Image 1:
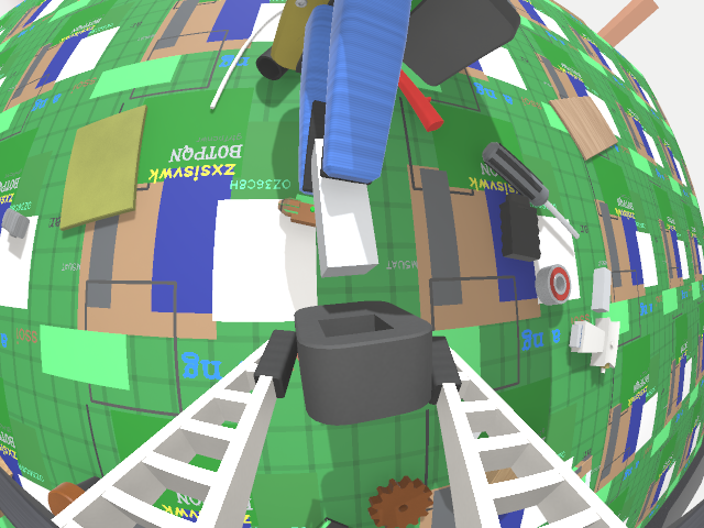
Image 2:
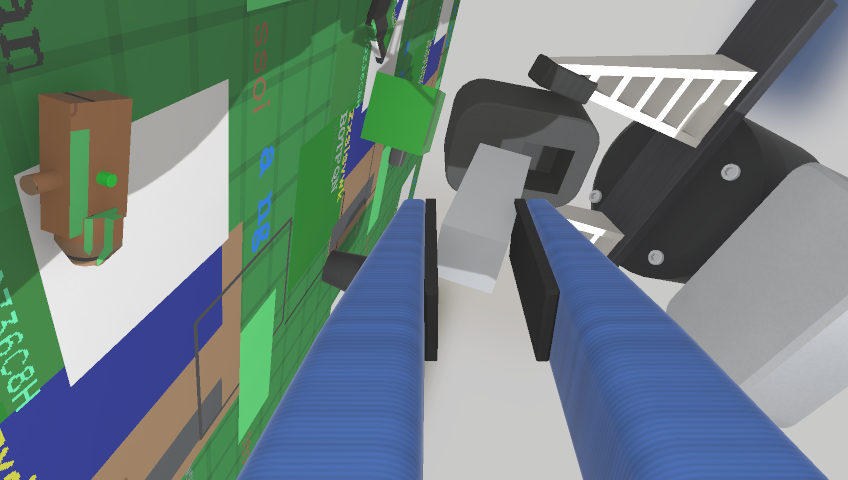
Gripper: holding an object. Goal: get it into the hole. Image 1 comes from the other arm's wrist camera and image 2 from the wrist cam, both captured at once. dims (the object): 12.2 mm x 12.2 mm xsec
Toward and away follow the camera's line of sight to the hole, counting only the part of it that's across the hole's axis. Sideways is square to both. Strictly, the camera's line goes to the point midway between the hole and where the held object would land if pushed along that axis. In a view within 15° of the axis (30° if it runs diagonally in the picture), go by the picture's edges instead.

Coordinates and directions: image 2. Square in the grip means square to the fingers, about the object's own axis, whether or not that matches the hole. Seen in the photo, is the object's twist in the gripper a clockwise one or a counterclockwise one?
It's a clockwise twist.

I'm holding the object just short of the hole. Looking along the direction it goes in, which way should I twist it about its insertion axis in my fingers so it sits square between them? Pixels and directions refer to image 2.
Counterclockwise

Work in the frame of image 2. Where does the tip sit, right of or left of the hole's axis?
Left

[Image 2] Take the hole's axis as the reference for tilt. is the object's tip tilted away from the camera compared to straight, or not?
yes

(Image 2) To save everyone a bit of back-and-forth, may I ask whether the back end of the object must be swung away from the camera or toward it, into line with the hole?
Away

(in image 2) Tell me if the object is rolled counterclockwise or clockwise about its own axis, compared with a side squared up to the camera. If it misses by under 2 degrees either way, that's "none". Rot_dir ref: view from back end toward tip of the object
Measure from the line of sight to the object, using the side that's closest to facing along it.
Counterclockwise

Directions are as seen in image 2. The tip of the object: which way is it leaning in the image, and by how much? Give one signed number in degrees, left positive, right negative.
-14°

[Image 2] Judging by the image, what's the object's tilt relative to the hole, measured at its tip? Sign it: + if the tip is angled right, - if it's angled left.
14°

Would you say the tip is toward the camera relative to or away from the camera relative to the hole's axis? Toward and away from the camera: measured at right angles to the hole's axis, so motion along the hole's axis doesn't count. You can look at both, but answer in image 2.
Toward
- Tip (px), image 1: (348, 271)
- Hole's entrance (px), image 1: (353, 324)
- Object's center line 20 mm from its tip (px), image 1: (339, 198)
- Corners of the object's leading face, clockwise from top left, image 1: (327, 267), (378, 263), (365, 274), (321, 277)
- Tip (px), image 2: (499, 172)
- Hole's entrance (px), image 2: (541, 169)
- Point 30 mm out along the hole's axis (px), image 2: (566, 241)
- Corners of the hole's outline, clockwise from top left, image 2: (524, 142), (575, 151), (557, 194), (509, 186)
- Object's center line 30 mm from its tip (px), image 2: (473, 243)
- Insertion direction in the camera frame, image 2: [0.00, -0.61, 0.79]
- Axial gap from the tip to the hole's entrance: 10.0 mm
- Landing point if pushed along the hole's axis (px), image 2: (494, 152)
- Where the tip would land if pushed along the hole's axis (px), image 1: (350, 310)
